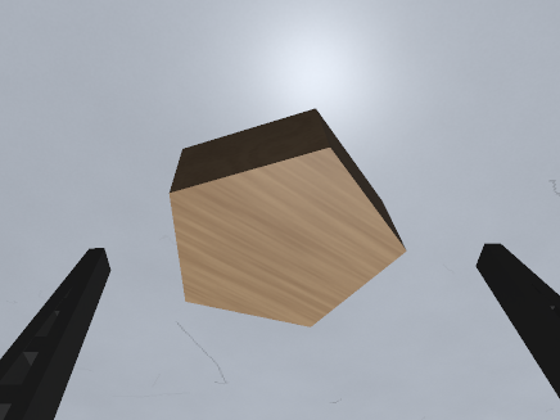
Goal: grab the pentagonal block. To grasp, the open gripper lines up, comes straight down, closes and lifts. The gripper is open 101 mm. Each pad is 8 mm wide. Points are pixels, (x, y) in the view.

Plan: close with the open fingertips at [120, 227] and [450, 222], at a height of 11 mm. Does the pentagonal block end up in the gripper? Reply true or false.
true
